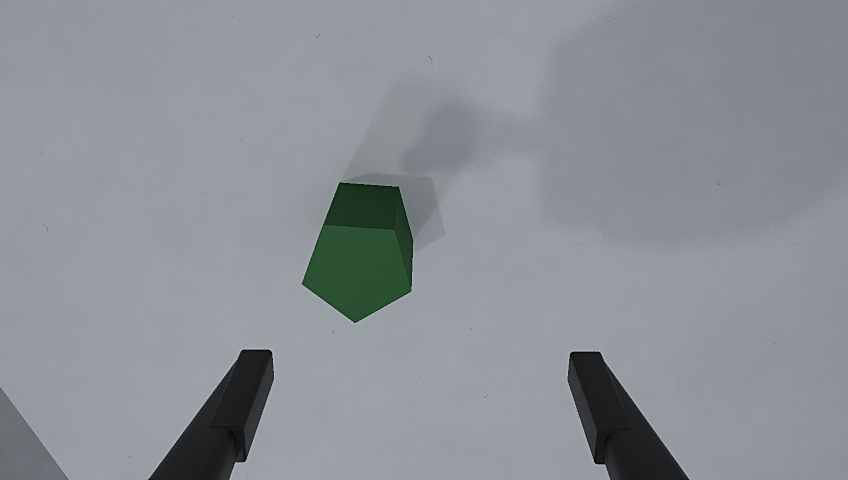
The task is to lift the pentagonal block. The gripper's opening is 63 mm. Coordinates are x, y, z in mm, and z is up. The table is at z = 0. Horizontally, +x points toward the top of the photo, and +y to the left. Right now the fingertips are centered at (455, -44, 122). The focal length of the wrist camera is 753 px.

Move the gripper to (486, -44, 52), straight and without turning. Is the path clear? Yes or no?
Yes
